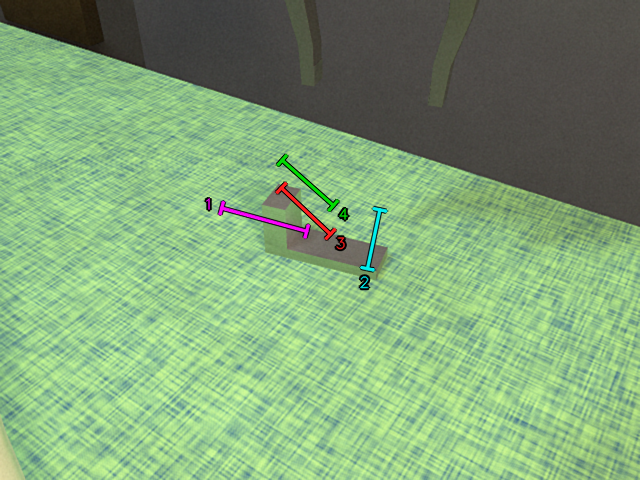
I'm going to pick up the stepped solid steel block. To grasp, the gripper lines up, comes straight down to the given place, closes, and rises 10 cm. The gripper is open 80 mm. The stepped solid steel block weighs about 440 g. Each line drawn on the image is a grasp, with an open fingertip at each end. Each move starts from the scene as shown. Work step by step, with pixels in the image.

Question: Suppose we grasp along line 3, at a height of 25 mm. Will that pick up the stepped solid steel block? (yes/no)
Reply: Open fingertips: (281, 187) and (330, 234)
Way in: clear.
The fingers overlap it by 24 mm from their tips.
They meet a corner or a slope.
That's too steep for friction to hold.
Answer: no

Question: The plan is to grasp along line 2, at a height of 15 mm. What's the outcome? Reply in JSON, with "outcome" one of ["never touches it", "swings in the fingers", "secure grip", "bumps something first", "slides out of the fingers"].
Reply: Open fingertips: (367, 268) and (379, 209)
Way in: clear.
Between the pads: nothing. They close 6 mm short of it.
Answer: {"outcome": "never touches it"}

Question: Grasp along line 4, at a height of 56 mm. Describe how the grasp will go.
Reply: Open fingertips: (282, 160) and (333, 205)
Way in: clear.
Between the pads: nothing. They close 6 mm short of it.
Answer: The fingers miss it, and close on air.
